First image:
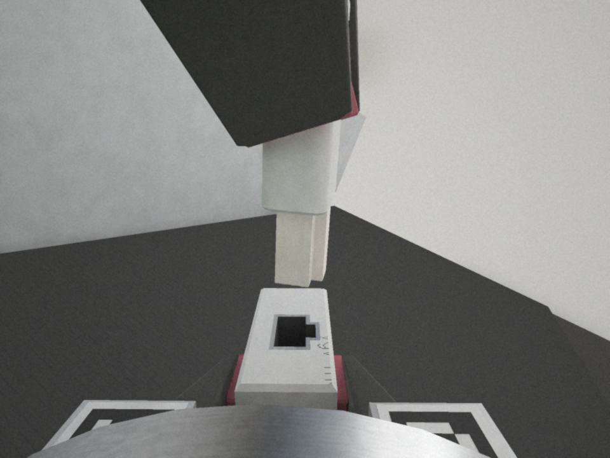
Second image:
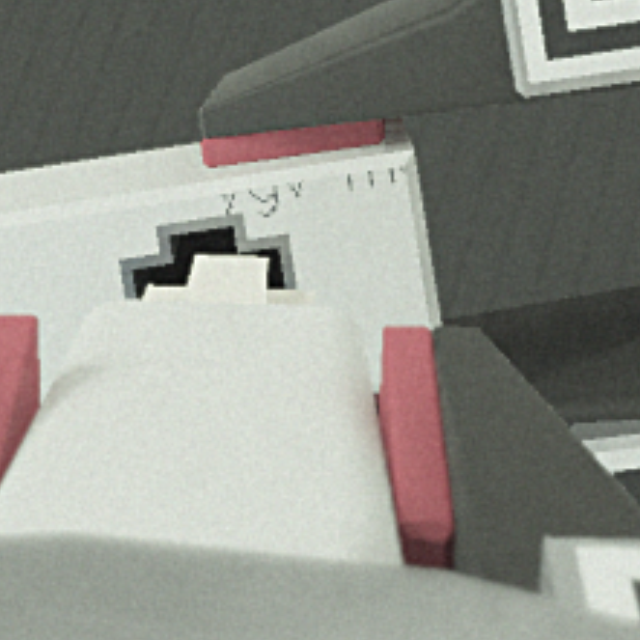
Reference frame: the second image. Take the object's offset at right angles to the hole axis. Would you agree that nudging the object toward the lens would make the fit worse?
Yes
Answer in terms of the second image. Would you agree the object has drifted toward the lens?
Yes
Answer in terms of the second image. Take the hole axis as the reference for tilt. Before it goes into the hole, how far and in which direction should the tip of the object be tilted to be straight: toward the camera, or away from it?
3° toward the camera
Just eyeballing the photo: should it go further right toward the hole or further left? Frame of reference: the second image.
It should go further left.
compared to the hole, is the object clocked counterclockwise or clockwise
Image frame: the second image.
clockwise
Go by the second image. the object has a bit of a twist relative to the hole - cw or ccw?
cw
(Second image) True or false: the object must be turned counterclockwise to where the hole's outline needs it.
True
